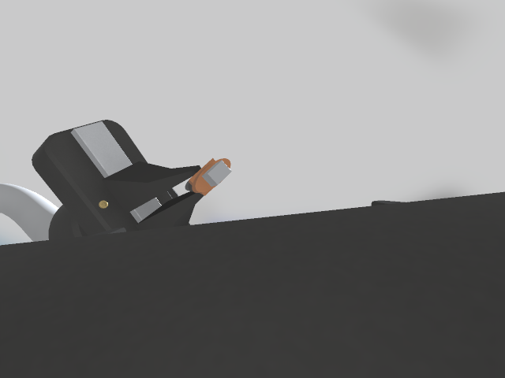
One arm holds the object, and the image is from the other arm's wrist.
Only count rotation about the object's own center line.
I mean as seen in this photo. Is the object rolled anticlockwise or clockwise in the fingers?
Anticlockwise
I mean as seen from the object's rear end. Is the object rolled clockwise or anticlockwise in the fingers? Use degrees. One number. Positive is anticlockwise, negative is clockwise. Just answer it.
-10
